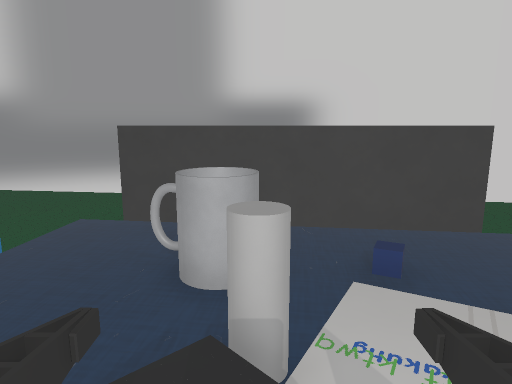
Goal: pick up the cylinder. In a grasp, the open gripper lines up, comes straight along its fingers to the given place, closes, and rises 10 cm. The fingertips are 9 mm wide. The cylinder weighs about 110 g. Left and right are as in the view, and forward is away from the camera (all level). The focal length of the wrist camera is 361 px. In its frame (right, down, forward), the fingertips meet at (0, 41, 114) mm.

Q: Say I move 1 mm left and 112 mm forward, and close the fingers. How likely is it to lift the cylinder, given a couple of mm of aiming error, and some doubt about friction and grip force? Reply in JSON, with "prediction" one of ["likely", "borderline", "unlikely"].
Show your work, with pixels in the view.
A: Open fingertips: (175, 223) and (334, 224)
Their height above the table: 96 mm
Way in: clear.
The fingers overlap it by 24 mm from their tips.
Width at the pads: 37 mm
Once gripped, the pads press on it head-on.
Weight: about 110 g
Center of mass: (258, 291)
The pads can hold that.
Answer: {"prediction": "likely"}

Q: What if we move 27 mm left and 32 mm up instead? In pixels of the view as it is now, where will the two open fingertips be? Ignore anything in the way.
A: (4, 220) and (333, 221)

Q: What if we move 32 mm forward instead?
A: (134, 277) and (379, 278)
